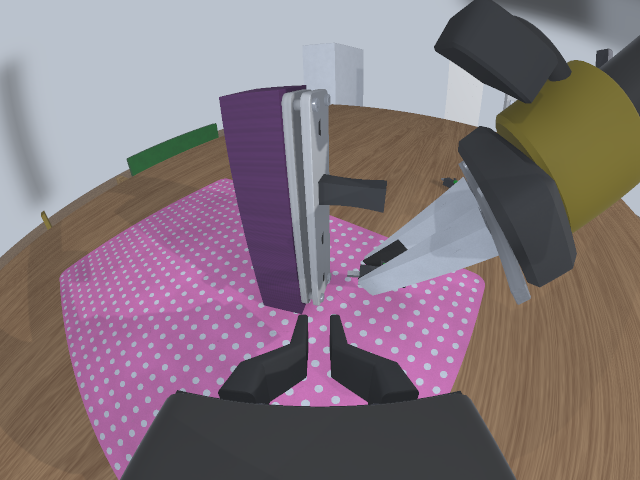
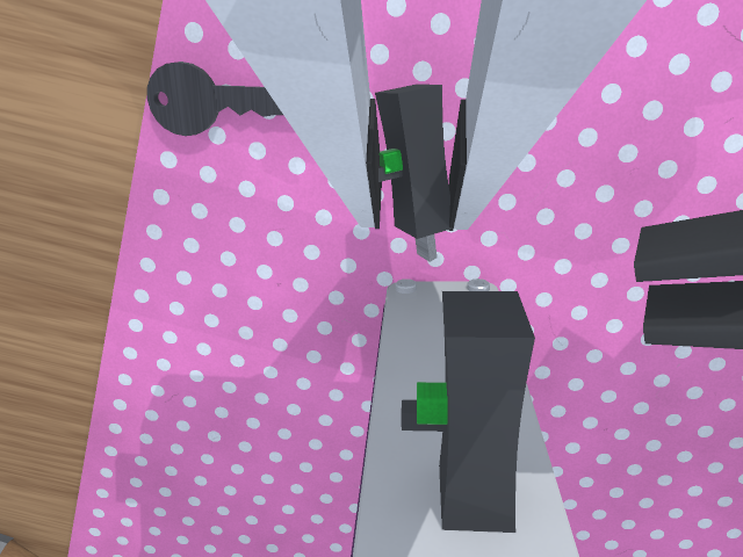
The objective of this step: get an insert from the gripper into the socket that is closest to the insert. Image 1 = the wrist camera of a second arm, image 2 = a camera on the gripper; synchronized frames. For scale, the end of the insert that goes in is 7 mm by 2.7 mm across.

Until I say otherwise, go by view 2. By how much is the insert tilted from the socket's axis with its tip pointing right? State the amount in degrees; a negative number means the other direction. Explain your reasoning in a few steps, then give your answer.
Tip at (428, 256)
30 mm back along its center line: (413, 136)
If it were straight, that would be at (428, 135)
The difference has a component of 15.4 px left
At about 4.38 px/mm, that's 15.4 / 4.38 = 3.5 mm
Its tail end leans asin(3.5 / 30) = 7° that way, so its tip points right
Final answer: 7
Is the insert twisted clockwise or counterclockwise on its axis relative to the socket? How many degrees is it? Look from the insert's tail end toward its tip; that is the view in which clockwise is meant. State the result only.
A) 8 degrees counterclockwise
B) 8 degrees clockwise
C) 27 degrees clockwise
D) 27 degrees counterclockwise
D
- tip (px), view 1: (347, 273)
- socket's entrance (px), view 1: (323, 277)
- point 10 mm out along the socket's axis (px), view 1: (338, 280)
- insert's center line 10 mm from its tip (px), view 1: (362, 275)
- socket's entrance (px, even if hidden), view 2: (452, 307)
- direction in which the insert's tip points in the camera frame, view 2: [0.16, 0.91, 0.40]
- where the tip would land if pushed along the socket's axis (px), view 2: (427, 308)
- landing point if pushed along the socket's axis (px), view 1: (325, 270)
